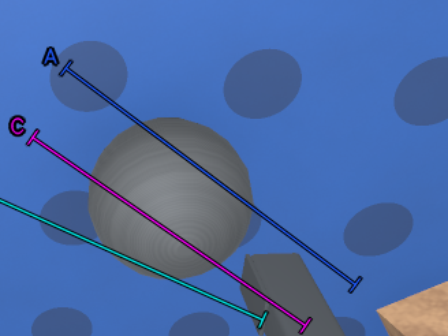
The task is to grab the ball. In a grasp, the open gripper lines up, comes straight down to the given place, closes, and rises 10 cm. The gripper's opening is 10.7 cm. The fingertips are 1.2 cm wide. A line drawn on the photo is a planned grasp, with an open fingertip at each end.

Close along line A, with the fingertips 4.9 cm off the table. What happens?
The fingers miss it, and close on air.
